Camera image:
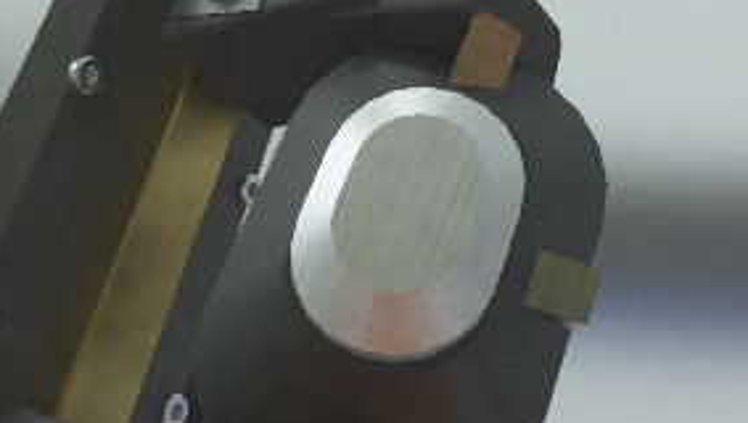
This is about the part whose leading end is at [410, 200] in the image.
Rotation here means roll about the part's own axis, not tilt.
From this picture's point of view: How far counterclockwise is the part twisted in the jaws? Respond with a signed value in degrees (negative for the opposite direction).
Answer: -5.7
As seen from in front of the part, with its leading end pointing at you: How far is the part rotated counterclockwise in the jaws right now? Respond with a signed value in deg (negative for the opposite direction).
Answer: -5.7
